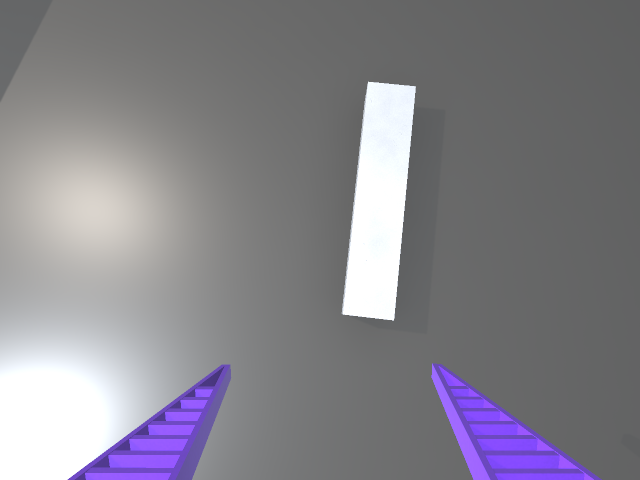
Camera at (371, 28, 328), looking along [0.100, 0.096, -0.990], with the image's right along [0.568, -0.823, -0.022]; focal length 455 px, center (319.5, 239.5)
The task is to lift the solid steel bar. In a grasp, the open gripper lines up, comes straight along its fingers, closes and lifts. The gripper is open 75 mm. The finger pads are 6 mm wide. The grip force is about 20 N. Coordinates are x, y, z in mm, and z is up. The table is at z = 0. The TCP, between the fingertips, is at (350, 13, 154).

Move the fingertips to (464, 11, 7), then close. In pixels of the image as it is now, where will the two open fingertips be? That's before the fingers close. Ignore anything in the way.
(371, 208) and (476, 207)

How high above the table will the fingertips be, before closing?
7 mm

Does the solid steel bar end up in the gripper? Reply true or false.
false

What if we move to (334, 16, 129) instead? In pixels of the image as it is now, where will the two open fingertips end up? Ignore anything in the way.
(215, 389) and (392, 389)

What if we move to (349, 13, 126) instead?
(243, 363) and (416, 363)
